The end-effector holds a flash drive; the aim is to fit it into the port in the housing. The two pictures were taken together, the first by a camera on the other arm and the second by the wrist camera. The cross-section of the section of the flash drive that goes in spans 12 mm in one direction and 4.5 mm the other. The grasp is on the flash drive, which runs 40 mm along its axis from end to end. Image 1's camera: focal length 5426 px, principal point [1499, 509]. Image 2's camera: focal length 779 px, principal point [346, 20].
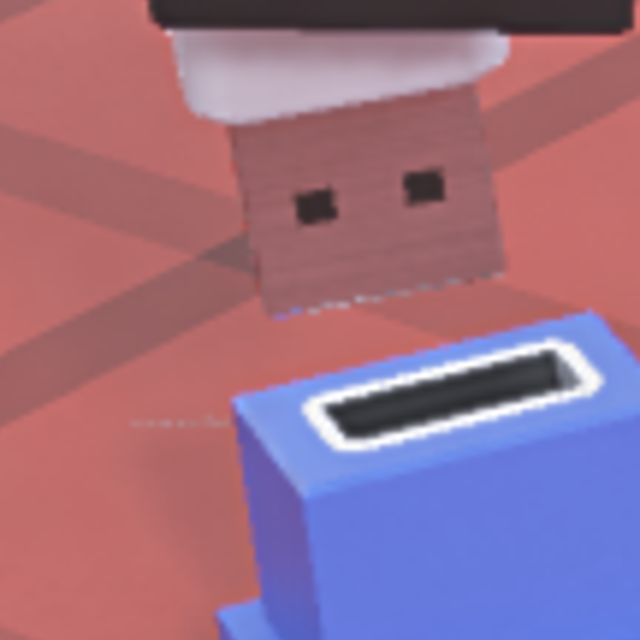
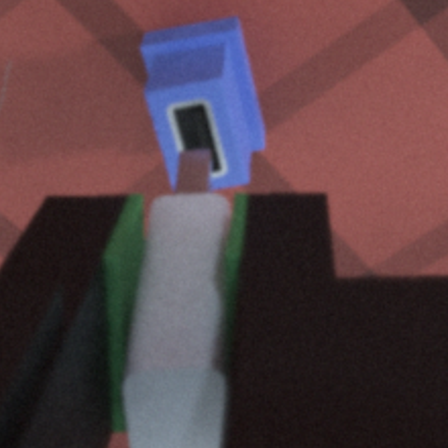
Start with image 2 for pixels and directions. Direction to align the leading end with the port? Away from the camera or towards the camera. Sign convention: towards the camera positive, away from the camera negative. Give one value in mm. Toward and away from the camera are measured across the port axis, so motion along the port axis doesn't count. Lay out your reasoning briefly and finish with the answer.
Image 2: leading end at [196, 182], port at [197, 140]
Image 1: leading end at [382, 278], port at [453, 396]
Let g be the gap along the axis, d the offset away from image 2's camera, and s the offset to the right in image 2
s ≈ 0.9 mm
In image 2 it looks 6.1 mm out along the axis: 0.53 g + 0.85 d - 0.01 s = 6.1
In image 1 it looks 6.2 mm out along the axis: 0.89 g + 0.04 d - 0.45 s = 6.2
Solving: g = 7.3 mm, d = 2.6 mm
Answer: 2.6
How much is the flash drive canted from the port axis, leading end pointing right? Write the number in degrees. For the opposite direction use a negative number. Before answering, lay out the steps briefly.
Leading end at [196, 182]
30 mm back along its center line: [183, 346]
If it were straight, that would be at [172, 338]
The difference has a component of 12.1 px right
At about 8.94 px/mm, that's 12.1 / 8.94 = 1.4 mm
Its tail end leans asin(1.4 / 30) = 3° that way, so its leading end points left
Answer: -3
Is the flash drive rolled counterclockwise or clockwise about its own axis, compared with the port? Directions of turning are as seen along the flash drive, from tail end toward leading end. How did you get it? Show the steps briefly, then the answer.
Across its leading end, its midline runs from [181, 183] to [212, 182]
Matched to the port, that would run from [181, 185] to [211, 179]
So it's rolled about 11° clockwise
Answer: clockwise
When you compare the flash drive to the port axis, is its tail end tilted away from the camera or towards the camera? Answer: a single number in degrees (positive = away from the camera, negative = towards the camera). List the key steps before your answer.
If it were straight, the flash drive would be seen about 35° from end-on
It's seen about 37° from end-on
Its tail end leans 37 - 35 = 2° away from the camera, so its leading end points towards the camera
Answer: 2
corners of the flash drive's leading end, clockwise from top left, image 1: [256, 280], [496, 235], [509, 275], [266, 321]
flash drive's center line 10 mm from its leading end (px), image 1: [350, 98]
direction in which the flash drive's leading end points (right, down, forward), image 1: [0.05, 0.85, 0.52]
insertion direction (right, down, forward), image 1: [0.02, 0.88, 0.48]
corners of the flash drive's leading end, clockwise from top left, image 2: [179, 149], [210, 148], [213, 214], [183, 215]
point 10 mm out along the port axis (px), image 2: [191, 177]
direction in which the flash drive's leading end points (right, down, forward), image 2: [-0.12, -0.43, 0.89]
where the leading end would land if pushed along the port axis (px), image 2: [201, 155]
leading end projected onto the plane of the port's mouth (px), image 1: [400, 408]
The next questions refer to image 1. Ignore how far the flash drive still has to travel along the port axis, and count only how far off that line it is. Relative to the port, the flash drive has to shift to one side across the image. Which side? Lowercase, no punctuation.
right
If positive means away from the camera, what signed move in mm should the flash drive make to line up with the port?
+0.6 mm
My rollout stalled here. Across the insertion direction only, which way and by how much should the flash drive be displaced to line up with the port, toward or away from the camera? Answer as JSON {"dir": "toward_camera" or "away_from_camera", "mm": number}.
{"dir": "away_from_camera", "mm": 0.6}
